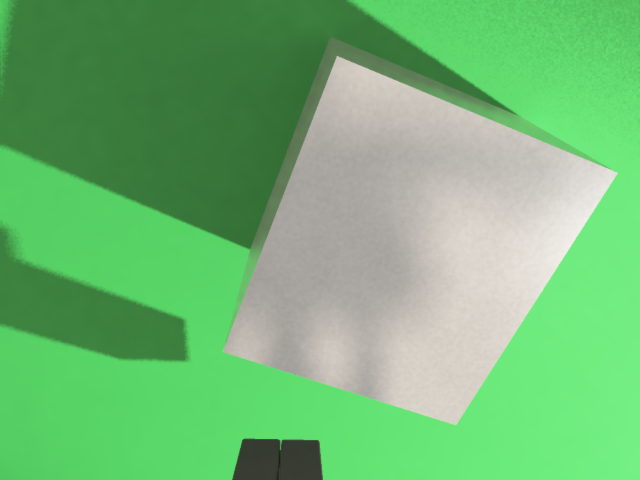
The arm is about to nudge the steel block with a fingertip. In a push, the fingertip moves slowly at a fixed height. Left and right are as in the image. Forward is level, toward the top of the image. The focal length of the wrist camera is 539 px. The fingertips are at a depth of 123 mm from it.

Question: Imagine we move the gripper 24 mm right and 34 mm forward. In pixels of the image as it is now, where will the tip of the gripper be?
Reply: [392, 336]

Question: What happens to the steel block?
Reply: It slides, and turns counterclockwise by about 15° (seen from above).
